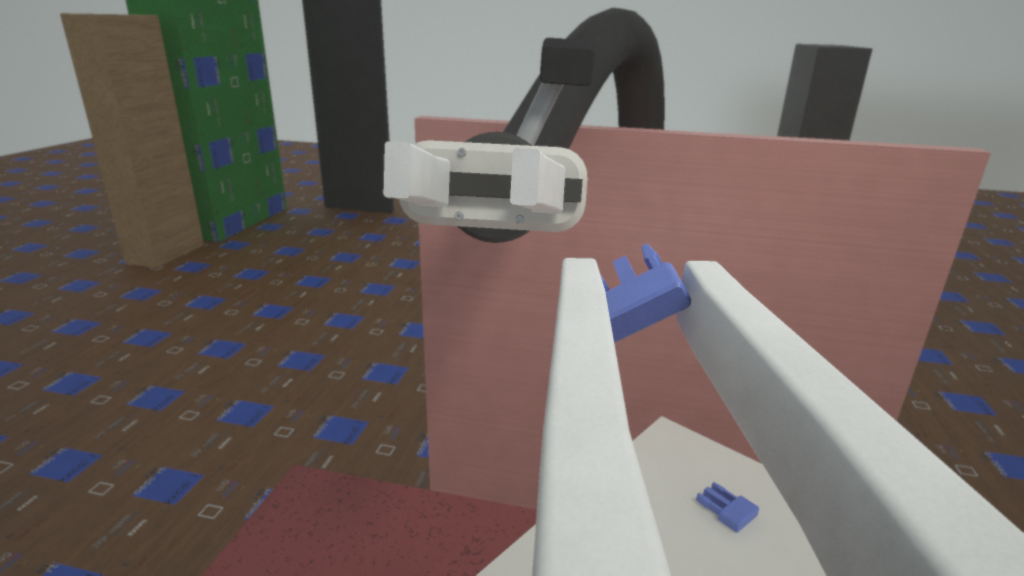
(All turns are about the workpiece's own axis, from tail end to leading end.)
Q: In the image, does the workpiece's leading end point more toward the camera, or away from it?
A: away
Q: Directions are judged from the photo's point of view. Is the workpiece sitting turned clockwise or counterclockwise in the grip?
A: counterclockwise
